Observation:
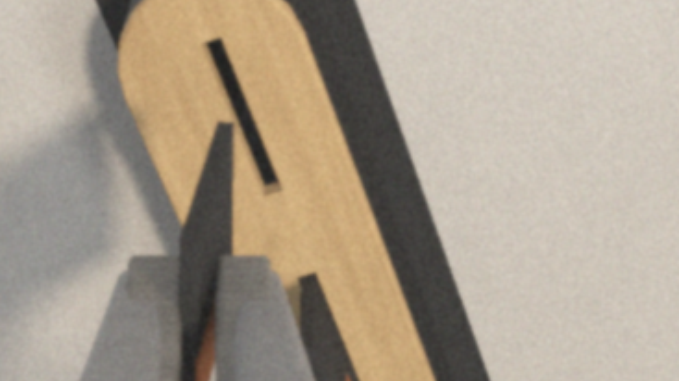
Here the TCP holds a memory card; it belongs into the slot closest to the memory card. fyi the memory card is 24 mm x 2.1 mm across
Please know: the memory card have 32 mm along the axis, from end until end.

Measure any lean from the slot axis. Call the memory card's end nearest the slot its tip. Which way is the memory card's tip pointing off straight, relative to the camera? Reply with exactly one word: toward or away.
away

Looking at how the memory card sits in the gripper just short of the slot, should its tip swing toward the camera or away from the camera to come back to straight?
Its tip should swing 2° toward the camera.

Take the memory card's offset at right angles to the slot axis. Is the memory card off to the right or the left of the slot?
It's off to the left.

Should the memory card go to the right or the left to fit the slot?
It should go to the right.

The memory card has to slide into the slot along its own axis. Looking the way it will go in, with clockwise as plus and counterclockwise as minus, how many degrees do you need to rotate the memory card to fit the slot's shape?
-21°

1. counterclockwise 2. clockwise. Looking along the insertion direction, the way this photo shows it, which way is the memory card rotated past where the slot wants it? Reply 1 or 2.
2

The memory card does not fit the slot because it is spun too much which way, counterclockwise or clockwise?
clockwise

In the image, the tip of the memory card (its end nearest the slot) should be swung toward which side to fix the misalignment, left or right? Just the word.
left

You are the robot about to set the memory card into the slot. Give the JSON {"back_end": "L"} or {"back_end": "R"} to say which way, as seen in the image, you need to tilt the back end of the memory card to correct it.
{"back_end": "R"}

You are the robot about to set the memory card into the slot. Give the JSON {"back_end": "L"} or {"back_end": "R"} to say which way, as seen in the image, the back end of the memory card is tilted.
{"back_end": "L"}

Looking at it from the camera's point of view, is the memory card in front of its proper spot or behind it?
behind
